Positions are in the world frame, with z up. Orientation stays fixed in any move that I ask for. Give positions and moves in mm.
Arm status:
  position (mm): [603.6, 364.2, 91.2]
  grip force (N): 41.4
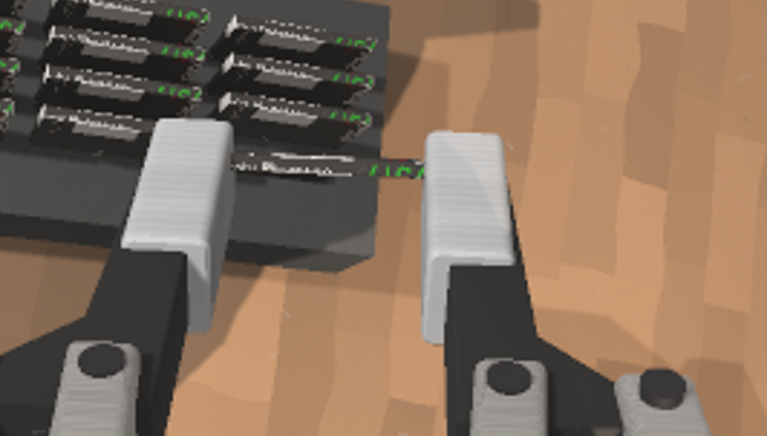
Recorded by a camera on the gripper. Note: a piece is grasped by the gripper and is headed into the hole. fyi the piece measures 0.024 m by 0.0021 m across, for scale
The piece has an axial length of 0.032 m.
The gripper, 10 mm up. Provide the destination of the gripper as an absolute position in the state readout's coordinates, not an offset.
[603.6, 364.2, 101.2]
